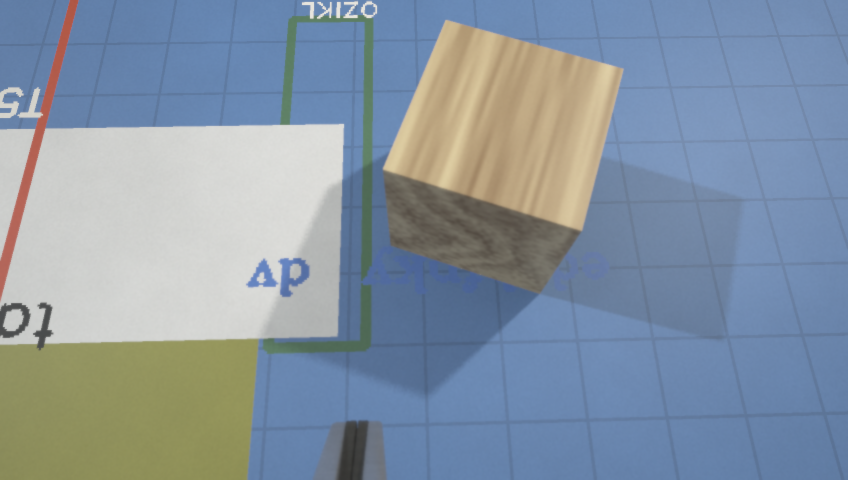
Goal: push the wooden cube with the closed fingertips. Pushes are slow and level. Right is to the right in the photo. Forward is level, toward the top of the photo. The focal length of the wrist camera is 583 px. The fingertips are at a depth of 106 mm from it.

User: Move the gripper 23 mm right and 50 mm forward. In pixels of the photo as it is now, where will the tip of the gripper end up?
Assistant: (477, 189)

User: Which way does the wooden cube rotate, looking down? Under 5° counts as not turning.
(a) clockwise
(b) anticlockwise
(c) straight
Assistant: c
